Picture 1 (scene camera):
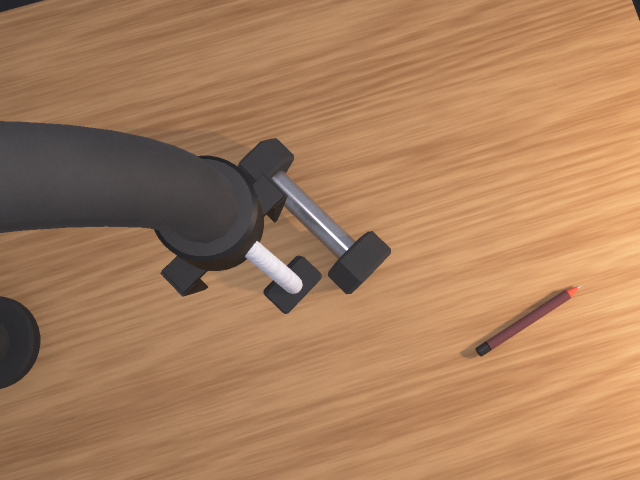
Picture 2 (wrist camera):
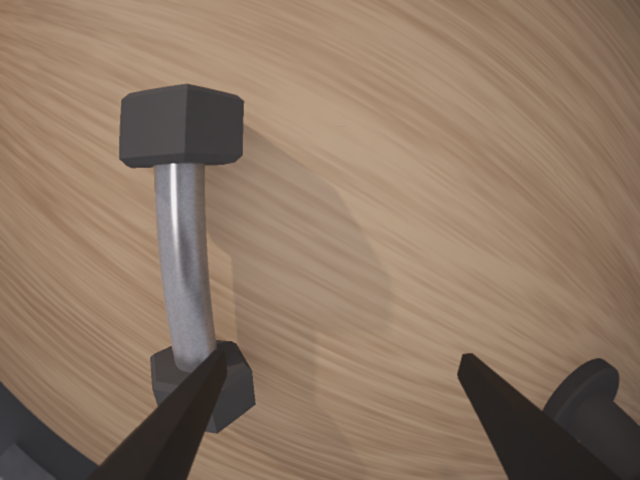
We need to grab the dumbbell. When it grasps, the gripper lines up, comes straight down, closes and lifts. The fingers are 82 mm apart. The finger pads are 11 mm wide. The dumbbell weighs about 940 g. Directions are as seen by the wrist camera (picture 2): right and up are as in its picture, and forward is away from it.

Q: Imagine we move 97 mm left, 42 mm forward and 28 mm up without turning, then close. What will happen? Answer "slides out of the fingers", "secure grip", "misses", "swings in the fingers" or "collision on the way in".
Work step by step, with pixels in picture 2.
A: Open fingertips: [88, 265] and [218, 275]
Their height above the table: 25 mm
Way in: clear.
The fingers overlap it by 13 mm from their tips.
Width at the pads: 23 mm
Once gripped, the pads press on it head-on.
Weight: about 940 g
Center of mass: [184, 271], 2 mm horizontally from the middle of where it's gripped
The pads can hold that.
Answer: secure grip

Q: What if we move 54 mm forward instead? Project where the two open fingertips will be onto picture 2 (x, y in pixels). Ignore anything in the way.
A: [256, 322] and [416, 325]

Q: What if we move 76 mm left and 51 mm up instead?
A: [60, 217] and [238, 218]

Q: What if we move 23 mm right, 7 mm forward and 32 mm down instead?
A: [295, 429] and [488, 417]

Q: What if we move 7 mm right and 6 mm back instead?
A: [240, 369] and [483, 367]

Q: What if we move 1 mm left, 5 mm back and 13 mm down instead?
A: [224, 400] and [458, 401]

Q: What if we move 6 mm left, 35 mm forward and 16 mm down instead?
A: [237, 364] and [413, 368]

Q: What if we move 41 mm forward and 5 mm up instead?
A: [250, 319] and [425, 323]

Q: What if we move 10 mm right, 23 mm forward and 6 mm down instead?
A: [267, 356] and [458, 355]
